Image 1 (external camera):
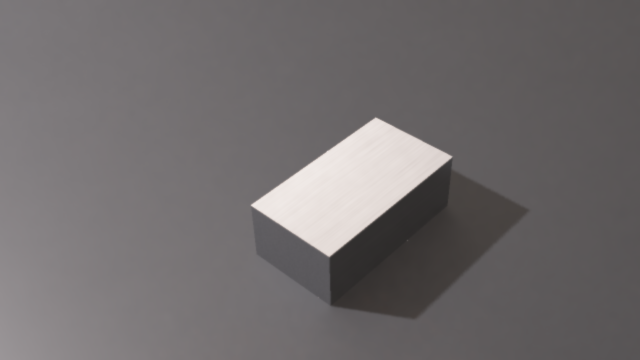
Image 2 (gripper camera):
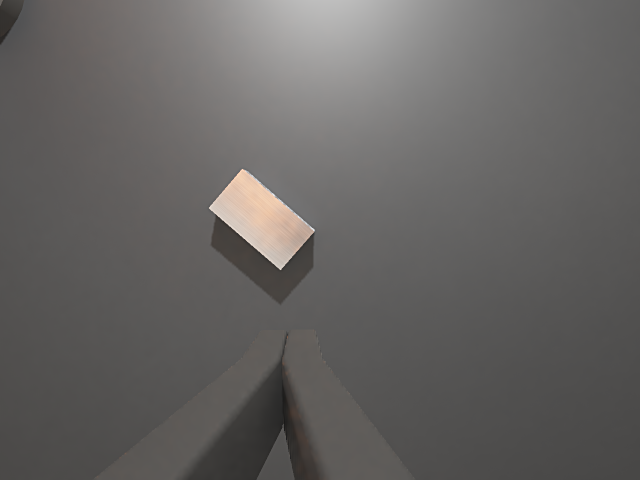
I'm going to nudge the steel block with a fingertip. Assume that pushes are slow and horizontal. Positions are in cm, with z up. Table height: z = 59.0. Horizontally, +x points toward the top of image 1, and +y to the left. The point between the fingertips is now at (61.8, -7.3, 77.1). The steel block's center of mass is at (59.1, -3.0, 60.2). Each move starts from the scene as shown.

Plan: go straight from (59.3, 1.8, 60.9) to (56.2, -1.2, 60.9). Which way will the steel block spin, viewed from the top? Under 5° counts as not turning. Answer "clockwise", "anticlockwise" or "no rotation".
anticlockwise

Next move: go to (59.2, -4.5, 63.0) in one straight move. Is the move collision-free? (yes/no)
yes

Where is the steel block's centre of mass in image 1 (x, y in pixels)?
(354, 205)
